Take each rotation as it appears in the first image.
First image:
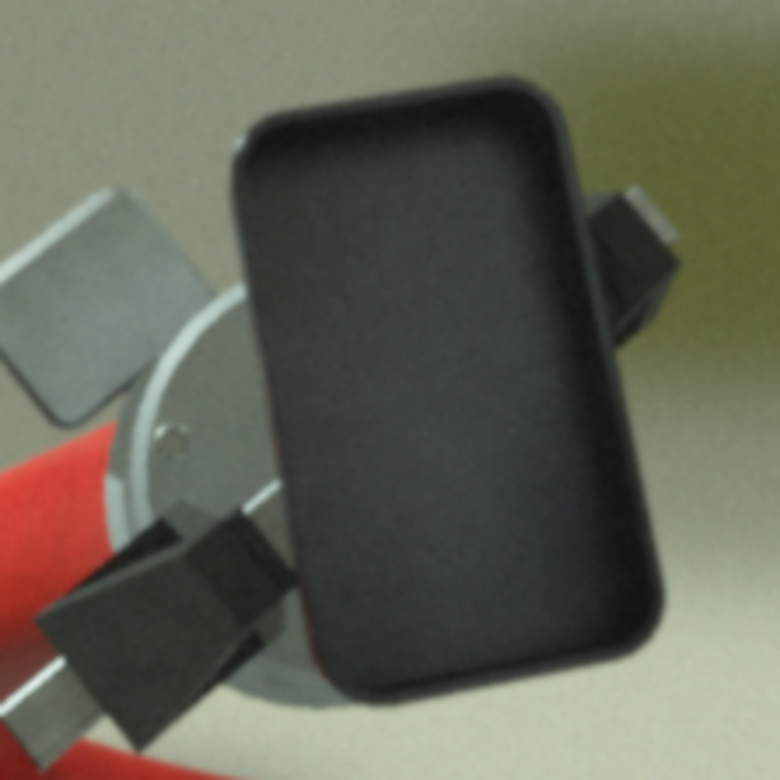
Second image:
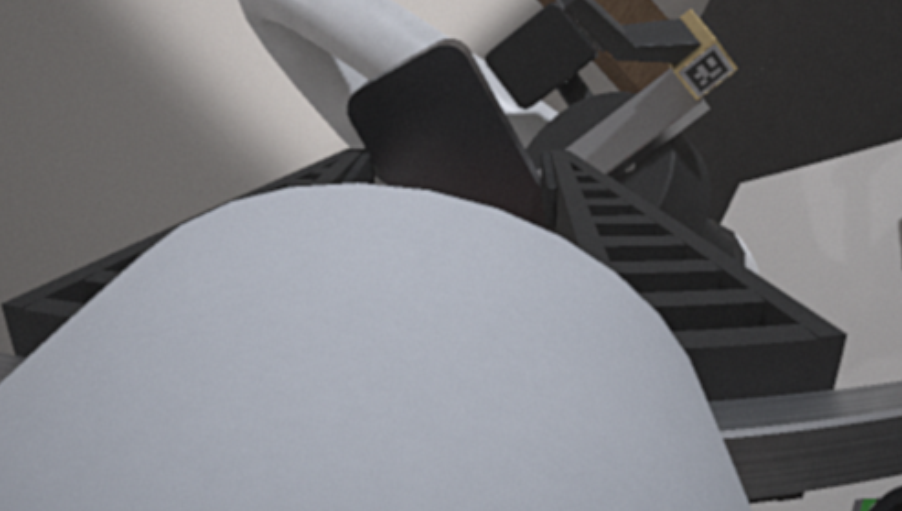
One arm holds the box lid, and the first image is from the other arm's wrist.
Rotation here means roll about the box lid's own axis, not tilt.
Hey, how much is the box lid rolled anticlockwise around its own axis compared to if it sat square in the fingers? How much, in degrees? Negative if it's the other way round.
-28.7
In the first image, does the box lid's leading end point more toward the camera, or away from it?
toward
